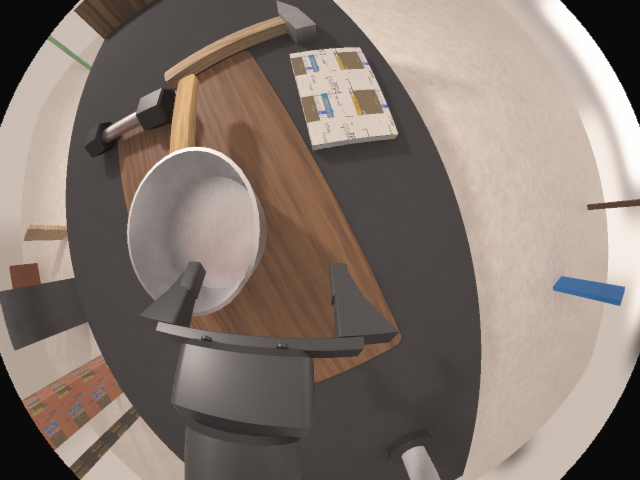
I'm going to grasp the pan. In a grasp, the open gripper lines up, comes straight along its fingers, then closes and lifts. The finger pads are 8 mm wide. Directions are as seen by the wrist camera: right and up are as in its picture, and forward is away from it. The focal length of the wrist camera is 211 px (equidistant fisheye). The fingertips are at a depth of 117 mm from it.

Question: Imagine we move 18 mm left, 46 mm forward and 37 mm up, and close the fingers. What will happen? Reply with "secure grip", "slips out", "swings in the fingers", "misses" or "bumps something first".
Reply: swings in the fingers
